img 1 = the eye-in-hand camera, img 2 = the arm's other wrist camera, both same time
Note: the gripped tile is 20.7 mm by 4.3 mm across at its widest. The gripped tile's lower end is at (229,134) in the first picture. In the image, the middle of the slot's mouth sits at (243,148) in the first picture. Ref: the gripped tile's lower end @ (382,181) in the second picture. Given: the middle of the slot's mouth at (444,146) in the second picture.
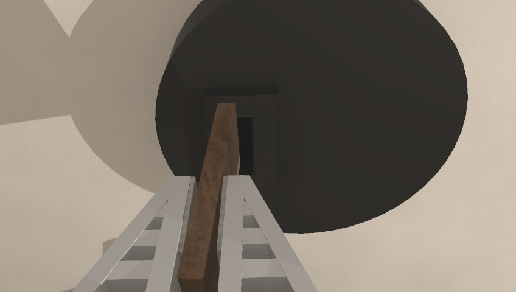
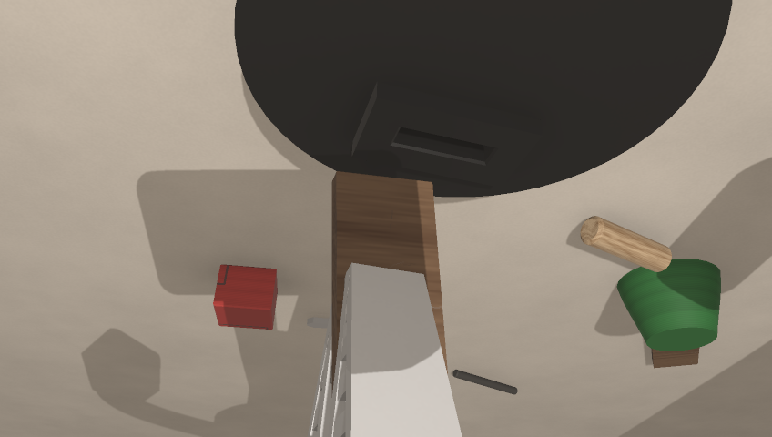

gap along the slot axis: 10.4 mm
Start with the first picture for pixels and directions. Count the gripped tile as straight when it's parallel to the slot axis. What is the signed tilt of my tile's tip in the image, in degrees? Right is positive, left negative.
4.1°
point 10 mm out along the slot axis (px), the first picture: (242,170)
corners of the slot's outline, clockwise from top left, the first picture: (231,118), (251,118), (253,175), (235,175)
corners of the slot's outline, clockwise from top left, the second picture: (400,128), (495,149), (484,163), (393,144)
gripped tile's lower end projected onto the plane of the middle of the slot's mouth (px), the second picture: (383,142)
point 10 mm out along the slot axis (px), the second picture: (445,184)
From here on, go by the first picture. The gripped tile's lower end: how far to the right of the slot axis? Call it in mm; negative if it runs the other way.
-3.9
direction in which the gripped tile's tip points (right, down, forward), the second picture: [-0.04, -0.90, 0.44]
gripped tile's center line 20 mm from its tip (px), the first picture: (218,193)
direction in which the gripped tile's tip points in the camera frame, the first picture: [0.07, -0.69, 0.72]
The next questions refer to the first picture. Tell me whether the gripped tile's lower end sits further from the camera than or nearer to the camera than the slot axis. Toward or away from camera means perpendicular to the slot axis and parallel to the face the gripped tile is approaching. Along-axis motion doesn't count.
nearer
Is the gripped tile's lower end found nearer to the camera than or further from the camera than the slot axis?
nearer
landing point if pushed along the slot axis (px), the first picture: (231,112)
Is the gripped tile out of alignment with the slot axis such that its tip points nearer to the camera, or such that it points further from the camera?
nearer
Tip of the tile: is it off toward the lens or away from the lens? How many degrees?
Toward the lens, 5.6°
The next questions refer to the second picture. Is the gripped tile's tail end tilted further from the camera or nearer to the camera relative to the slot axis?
further
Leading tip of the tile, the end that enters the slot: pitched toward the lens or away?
Toward the lens
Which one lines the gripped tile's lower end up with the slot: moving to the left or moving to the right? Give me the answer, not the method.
right
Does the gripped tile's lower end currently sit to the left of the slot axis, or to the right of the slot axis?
left
